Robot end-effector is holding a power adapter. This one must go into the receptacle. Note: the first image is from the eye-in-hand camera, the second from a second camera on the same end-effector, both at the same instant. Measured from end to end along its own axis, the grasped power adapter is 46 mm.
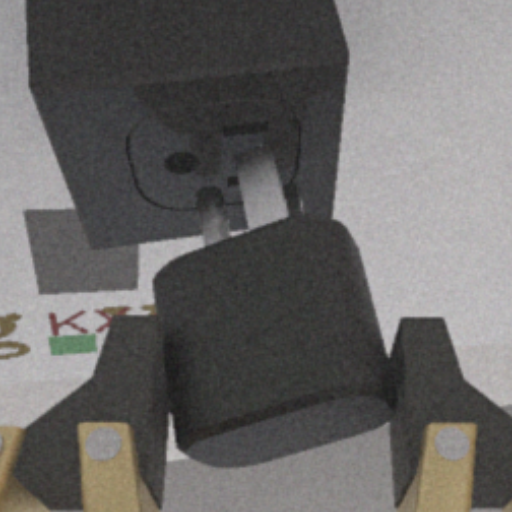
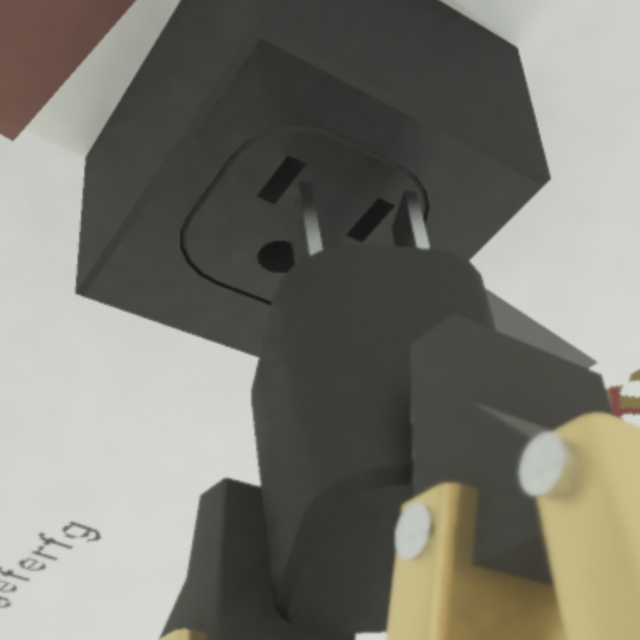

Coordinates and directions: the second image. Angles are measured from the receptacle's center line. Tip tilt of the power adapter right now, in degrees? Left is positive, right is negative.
+3°

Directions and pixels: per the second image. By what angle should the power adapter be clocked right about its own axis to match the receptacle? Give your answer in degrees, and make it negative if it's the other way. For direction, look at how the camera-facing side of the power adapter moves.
21

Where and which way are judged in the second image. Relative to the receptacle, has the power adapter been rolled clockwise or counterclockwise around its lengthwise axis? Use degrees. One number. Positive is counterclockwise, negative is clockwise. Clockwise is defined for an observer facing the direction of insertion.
21

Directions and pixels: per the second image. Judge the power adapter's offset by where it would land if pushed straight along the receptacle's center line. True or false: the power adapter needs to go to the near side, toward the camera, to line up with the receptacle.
False

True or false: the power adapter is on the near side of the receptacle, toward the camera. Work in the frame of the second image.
True

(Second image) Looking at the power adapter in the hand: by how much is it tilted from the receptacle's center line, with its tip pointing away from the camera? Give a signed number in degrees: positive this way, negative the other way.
-1

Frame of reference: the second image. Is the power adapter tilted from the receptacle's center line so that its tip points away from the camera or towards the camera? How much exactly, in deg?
1 degree towards

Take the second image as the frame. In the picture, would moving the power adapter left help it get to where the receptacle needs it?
Yes

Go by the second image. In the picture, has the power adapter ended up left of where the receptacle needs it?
No

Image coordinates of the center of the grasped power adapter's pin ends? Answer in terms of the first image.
(239, 180)

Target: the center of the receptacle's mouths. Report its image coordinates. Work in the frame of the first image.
(216, 158)

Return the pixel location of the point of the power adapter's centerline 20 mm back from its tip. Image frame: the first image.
(260, 282)

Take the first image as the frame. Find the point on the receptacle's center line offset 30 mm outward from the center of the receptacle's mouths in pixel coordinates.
(243, 312)

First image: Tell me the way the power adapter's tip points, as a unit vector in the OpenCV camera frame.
[-0.21, -0.91, 0.37]

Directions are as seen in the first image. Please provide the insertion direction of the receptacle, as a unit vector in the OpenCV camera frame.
[-0.19, -0.88, 0.43]

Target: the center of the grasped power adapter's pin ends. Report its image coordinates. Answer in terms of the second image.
(342, 234)

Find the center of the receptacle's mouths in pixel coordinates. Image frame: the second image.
(304, 227)

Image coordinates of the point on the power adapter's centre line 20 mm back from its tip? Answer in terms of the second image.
(366, 362)

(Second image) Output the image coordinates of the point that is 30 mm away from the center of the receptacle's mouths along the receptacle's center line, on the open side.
(319, 423)

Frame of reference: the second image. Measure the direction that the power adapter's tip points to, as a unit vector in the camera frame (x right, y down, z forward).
[-0.18, -0.83, 0.54]

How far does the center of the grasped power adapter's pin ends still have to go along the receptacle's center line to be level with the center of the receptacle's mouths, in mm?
2.4 mm

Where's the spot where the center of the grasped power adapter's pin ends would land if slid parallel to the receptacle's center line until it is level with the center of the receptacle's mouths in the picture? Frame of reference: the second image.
(341, 220)

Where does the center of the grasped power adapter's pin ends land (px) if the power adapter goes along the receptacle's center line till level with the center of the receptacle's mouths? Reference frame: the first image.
(237, 169)

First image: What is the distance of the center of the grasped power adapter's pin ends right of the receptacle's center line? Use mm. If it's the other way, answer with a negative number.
3.1

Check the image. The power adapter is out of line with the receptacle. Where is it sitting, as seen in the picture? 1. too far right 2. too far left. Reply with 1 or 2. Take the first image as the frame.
1
